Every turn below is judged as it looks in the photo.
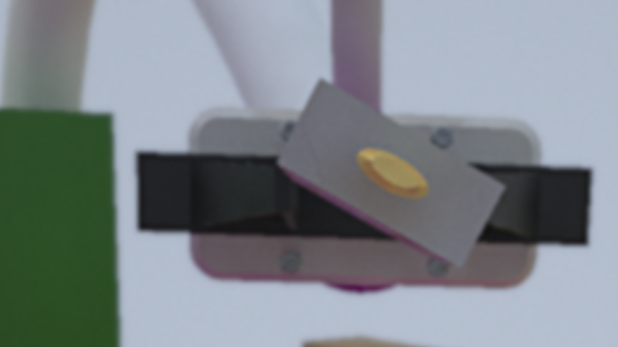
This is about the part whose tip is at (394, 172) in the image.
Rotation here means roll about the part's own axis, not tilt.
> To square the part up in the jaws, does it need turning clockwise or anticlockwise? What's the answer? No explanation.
anticlockwise

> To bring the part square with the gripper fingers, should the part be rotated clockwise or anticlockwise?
anticlockwise
